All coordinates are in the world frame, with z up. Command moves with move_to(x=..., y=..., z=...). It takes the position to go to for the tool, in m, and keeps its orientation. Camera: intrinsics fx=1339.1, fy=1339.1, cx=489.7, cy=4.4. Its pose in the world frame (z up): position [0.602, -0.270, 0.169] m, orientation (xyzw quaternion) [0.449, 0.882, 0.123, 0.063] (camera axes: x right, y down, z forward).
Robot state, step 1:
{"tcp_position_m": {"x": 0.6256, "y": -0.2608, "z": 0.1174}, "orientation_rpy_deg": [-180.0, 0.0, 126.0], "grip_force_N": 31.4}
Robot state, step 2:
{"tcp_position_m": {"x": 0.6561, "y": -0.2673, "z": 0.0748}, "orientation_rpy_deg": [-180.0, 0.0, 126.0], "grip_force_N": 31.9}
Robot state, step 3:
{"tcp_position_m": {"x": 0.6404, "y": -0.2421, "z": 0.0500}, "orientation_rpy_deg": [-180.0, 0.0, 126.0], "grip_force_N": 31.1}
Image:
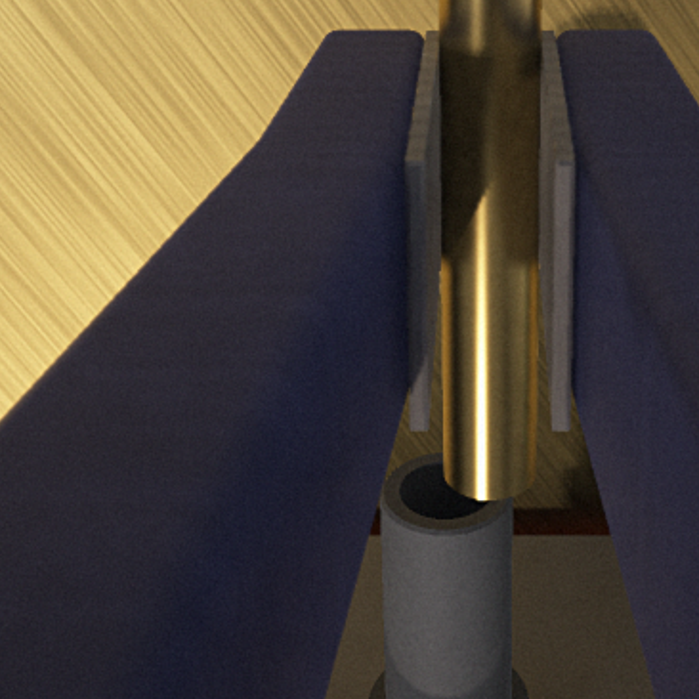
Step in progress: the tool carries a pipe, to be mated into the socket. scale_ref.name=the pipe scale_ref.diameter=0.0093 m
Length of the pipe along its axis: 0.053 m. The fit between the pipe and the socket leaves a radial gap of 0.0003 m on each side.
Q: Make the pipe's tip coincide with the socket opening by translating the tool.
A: move_to(x=0.6487, y=-0.2418, z=0.0434)
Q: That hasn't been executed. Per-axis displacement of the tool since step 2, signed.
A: {"x": -0.0157, "y": 0.0252, "z": -0.0248}
